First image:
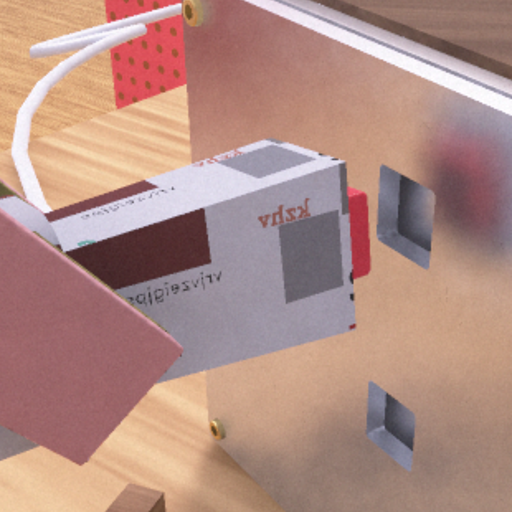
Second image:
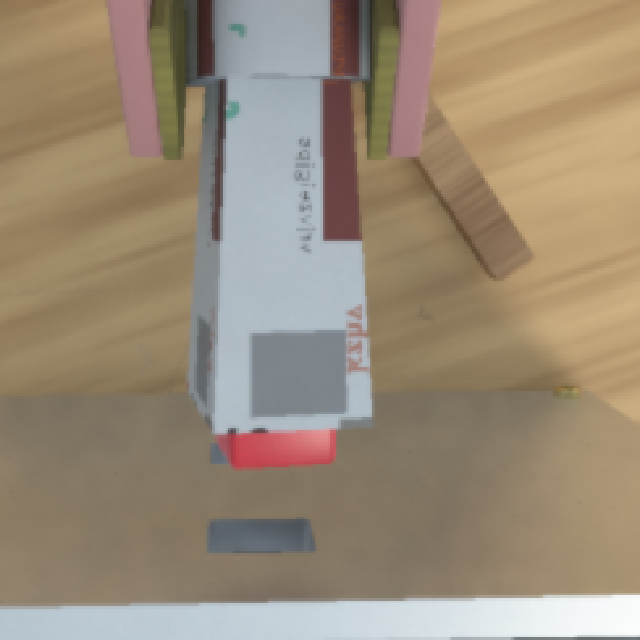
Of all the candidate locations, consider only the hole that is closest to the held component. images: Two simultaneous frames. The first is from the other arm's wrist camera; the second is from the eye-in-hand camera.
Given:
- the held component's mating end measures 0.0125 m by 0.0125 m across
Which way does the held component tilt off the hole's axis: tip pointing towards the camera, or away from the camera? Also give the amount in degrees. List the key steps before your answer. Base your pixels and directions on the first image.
If it were straight, the held component would be seen about 57° from end-on
It's seen about 57° from end-on
Its tail end leans 57 - 57 = 0°
So: 0°
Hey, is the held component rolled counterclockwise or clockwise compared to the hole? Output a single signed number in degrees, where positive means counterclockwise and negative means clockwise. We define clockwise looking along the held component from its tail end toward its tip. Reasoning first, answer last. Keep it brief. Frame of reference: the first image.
Across its tip, its midline runs from [341, 184] to [346, 261]
Matched to the hole, that would run from [345, 185] to [343, 259]
So it's rolled about 8° counterclockwise
So: 8
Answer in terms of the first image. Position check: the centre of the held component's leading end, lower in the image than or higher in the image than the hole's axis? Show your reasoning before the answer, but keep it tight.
Tip at [344, 223], hole at [404, 217]
Gap along the axis ≈ 10.2 mm
Pushed straight in, it lands at [398, 207]
Its miss has a component of 11.0 px up in the image
Scale that way ≈ 6.68 px/mm
Offset = 11.0 / 6.68 = 1.6 mm
So: Higher
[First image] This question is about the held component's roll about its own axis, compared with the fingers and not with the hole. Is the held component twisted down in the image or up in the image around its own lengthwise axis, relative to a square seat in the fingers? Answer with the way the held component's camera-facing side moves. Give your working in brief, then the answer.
Across its tip, its midline runs from [341, 184] to [346, 261]
Square in the fingers, that would run from [346, 186] to [342, 258]
So it's rolled about 11° up in the image
So: Up
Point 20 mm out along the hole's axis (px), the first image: [294, 251]
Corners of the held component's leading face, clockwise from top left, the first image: [318, 175], [367, 193], [371, 272], [323, 251]
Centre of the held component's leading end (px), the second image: [273, 453]
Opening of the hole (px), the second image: [260, 535]
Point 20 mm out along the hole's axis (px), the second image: [260, 371]
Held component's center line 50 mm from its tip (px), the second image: [273, 39]
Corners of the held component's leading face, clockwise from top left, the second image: [218, 444], [311, 439], [333, 463], [233, 469]
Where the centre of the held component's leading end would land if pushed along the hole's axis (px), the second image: [273, 537]
